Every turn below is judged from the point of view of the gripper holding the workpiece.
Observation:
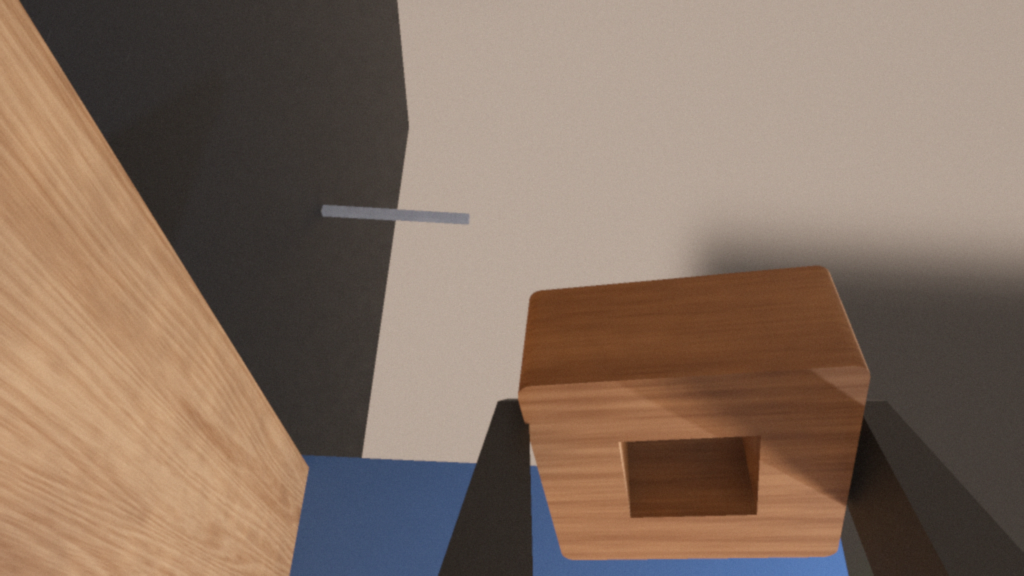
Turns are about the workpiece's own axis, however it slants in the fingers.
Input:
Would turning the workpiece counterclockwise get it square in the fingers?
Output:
No
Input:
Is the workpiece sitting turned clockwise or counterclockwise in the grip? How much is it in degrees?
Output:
Counterclockwise, 11.1 degrees
